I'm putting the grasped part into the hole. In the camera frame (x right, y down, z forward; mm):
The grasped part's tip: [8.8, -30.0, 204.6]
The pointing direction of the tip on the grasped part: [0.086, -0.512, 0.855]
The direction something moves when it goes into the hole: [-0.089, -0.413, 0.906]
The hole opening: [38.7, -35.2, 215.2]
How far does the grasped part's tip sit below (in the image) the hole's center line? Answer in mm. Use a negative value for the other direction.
0

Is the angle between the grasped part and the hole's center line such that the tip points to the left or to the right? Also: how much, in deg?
Right, 10°

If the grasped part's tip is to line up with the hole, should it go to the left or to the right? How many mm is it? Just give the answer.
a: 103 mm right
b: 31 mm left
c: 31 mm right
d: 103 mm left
c

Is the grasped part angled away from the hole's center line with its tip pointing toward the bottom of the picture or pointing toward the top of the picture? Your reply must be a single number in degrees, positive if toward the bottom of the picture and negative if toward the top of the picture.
-6
